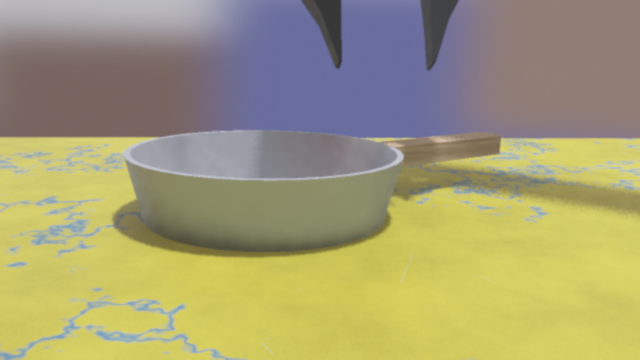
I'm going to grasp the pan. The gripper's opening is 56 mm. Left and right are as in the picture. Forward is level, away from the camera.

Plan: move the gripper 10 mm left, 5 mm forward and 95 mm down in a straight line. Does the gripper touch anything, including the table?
Yes.
